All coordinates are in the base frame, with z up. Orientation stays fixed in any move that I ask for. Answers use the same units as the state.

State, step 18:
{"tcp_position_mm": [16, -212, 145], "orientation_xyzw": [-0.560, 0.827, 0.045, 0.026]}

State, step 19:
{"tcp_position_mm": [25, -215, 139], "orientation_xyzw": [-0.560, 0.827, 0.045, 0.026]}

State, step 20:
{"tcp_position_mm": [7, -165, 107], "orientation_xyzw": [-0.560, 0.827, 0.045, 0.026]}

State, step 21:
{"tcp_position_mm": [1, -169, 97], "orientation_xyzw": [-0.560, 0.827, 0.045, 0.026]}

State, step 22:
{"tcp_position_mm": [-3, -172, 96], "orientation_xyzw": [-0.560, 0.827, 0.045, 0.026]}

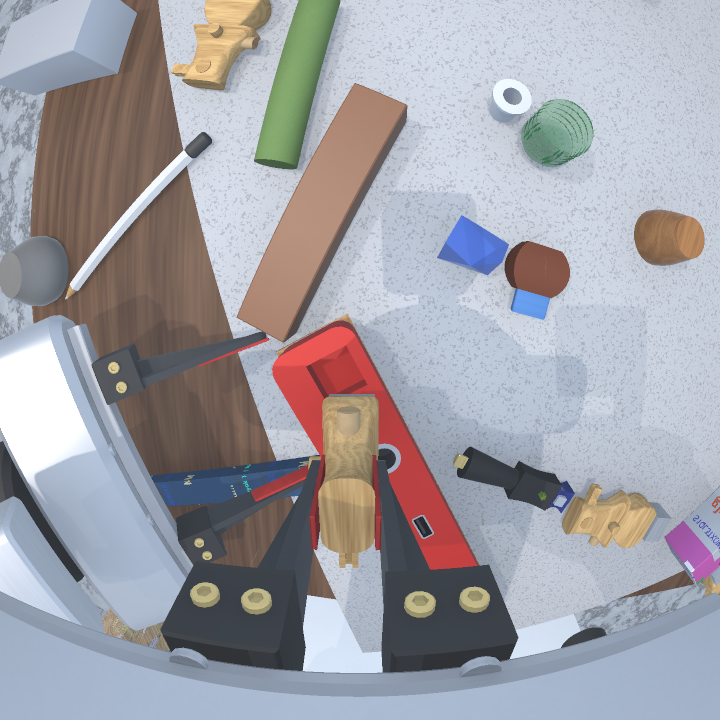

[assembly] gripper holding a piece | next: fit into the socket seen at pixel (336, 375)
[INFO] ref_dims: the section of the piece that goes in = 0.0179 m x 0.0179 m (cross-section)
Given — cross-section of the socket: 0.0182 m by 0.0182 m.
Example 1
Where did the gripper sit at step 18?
[16, -212, 145]
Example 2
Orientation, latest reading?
[-0.560, 0.827, 0.045, 0.026]
